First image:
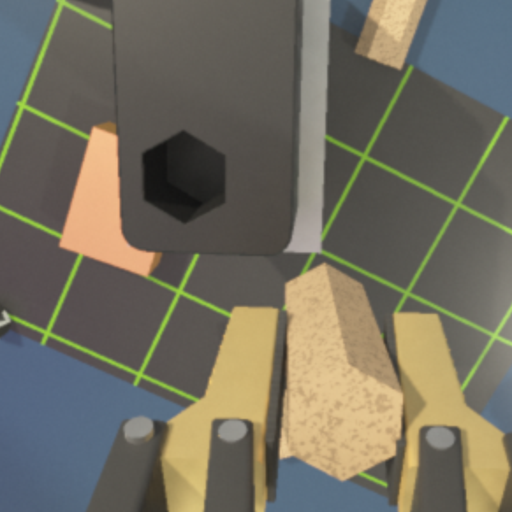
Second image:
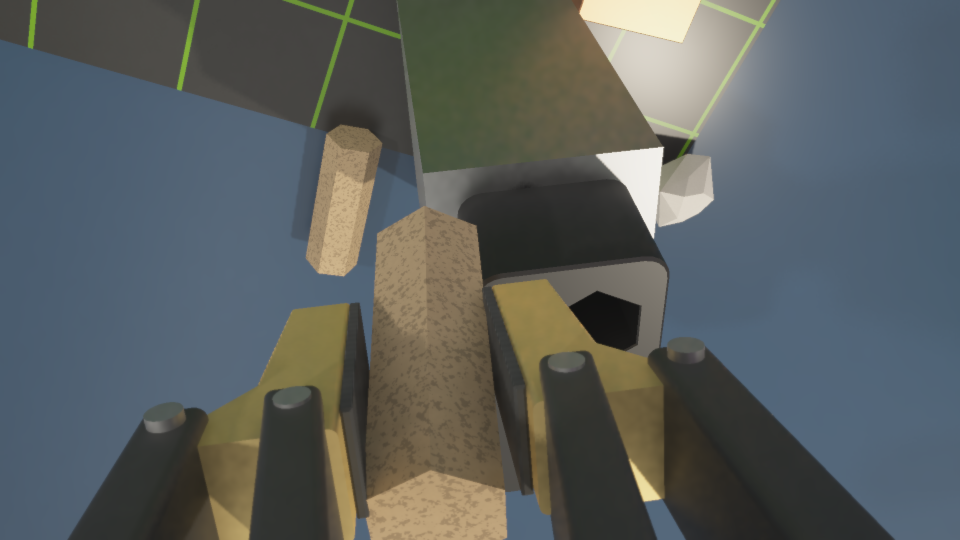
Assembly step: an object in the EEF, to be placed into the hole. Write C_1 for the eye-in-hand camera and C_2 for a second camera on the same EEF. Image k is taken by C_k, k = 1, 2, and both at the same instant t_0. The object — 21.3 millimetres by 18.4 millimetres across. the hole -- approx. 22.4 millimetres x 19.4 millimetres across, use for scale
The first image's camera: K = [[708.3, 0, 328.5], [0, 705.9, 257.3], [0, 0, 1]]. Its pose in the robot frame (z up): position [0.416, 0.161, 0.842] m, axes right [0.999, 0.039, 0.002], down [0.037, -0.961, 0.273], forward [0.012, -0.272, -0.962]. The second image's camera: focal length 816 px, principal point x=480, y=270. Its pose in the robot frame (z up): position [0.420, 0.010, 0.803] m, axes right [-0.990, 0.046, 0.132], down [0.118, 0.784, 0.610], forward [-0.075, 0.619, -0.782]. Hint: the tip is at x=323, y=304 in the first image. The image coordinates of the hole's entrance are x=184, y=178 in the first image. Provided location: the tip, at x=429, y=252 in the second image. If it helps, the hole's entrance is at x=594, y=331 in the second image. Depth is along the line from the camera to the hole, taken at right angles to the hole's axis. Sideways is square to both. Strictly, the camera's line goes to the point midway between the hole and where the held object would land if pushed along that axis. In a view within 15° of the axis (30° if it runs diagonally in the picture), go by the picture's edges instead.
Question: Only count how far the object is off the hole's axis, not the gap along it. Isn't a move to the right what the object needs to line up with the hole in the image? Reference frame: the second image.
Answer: Yes
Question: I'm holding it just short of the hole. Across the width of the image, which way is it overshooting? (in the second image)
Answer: To the left.
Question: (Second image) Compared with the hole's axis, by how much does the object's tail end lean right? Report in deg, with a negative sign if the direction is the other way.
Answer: -4
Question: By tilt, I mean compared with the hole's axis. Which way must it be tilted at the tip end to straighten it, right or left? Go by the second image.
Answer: left
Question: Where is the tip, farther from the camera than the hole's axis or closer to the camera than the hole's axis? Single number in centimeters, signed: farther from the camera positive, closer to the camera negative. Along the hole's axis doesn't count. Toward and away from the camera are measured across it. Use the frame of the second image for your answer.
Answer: -3.49
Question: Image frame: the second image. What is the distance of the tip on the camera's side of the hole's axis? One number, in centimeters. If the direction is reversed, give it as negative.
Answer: 3.49
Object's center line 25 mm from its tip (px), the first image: x=330, y=344
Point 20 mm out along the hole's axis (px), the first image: x=165, y=194
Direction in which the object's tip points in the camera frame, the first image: [-0.07, -0.27, 0.96]
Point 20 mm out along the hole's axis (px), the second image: x=619, y=398
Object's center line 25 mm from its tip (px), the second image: x=432, y=343
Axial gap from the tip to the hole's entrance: 0.35 cm
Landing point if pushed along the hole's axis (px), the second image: x=427, y=241
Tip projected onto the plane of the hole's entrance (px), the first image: x=323, y=300
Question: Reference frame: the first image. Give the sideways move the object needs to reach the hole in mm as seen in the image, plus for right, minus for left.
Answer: -42.1 mm
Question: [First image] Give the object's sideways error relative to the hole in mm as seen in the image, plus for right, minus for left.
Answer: +42.1 mm
